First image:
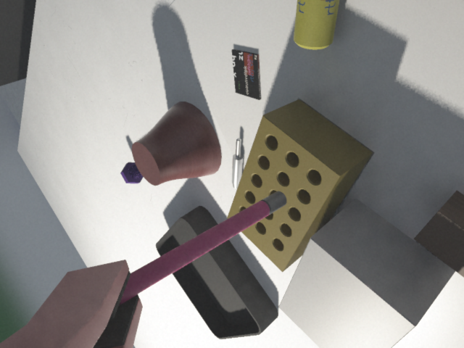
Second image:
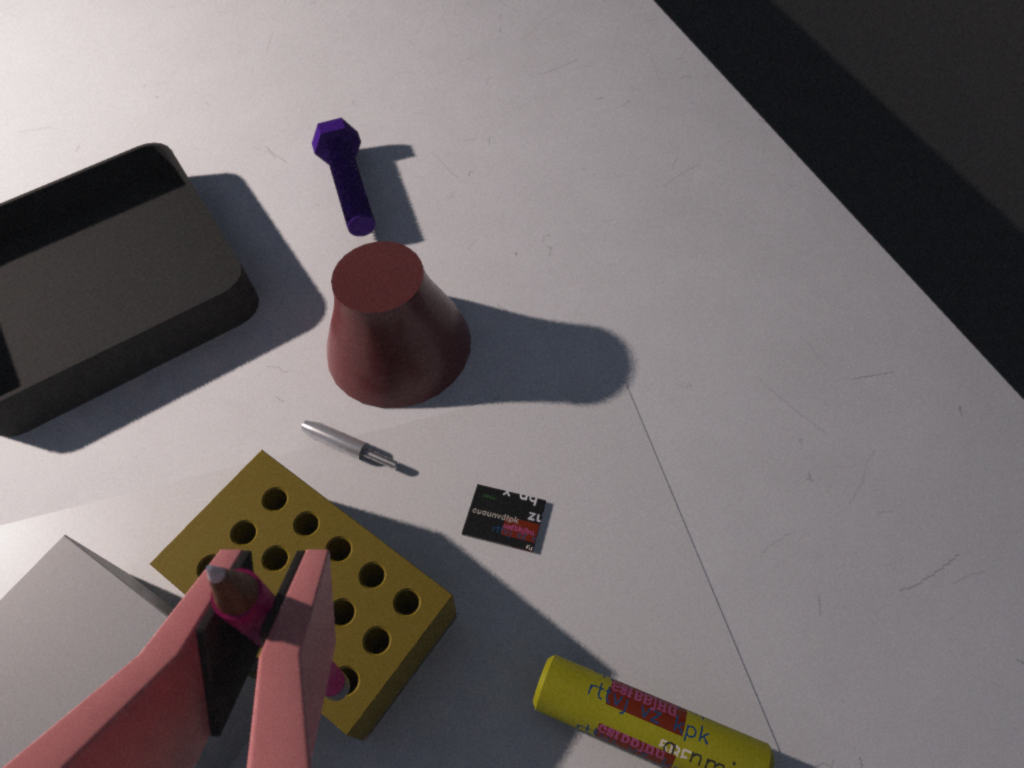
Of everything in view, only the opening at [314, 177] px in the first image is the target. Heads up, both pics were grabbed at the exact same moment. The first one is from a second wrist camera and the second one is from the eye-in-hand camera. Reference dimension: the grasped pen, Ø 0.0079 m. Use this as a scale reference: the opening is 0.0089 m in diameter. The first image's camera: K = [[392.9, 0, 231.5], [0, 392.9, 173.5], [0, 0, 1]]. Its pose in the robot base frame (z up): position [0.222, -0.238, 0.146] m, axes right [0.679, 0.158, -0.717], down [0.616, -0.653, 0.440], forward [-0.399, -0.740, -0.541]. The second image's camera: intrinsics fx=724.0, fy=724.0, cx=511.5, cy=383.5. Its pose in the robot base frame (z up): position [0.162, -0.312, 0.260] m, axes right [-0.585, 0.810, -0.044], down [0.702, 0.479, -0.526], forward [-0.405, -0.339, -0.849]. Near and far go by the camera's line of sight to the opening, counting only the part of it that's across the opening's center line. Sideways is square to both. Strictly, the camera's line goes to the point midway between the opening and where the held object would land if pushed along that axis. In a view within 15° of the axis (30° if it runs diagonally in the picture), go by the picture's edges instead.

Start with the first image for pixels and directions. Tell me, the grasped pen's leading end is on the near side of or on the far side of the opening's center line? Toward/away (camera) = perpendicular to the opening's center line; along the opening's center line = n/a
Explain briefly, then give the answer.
The first image: leading end at (281, 197), opening at (314, 177)
The second image: leading end at (337, 687), opening at (345, 681)
Let g be the gap along the axis, d the offset away from the first image's camera, and s the offset downward in the first image
s ≈ -0.4 mm
In the first image it looks 18.6 mm out along the axis: 0.68 g + 0.73 d = 18.6
In the second image it looks 1.0 mm out along the axis: 0.21 g + 0.88 d + 0.43 s = 1.0
Solving: g = 34.9 mm, d = -7.0 mm
Answer: near side
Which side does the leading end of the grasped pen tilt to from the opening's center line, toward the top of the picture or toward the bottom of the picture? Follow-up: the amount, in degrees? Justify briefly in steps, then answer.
Leading end at (281, 197)
50 mm back along its center line: (204, 242)
If it were straight, that would be at (206, 247)
The difference has a component of 5.4 px toward the top of the picture
At about 2.43 px/mm, that's 5.4 / 2.43 = 2.2 mm
Its back end leans asin(2.2 / 50) = 3° that way, so its leading end points toward the bottom of the picture
Answer: 3° down
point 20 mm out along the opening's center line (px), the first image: (292, 191)
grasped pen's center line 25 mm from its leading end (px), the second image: (324, 675)
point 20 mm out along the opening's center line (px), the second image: (334, 673)
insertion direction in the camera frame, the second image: [-0.03, 0.48, 0.88]
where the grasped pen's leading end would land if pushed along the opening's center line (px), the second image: (355, 698)
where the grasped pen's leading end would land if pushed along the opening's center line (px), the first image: (321, 171)
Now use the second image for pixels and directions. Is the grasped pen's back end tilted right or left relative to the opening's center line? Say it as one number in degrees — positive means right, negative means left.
+3
